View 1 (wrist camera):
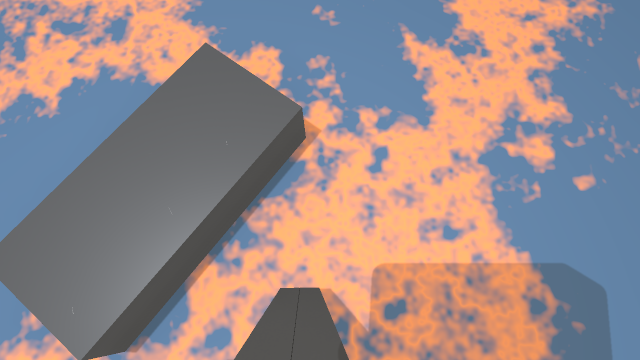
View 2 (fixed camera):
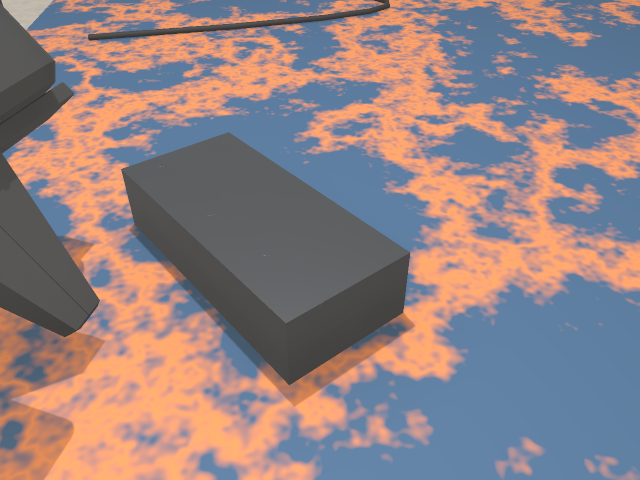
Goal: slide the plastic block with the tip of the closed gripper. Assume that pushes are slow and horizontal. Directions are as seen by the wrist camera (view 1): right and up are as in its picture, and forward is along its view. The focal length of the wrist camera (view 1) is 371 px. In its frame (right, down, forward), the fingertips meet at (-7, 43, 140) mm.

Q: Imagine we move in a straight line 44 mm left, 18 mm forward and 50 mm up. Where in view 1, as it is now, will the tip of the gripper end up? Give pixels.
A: (198, 164)

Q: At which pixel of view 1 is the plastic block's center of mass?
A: (167, 190)

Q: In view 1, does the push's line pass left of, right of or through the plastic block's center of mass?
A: Right of it

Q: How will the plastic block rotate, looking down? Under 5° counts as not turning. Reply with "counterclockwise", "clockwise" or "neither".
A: counterclockwise
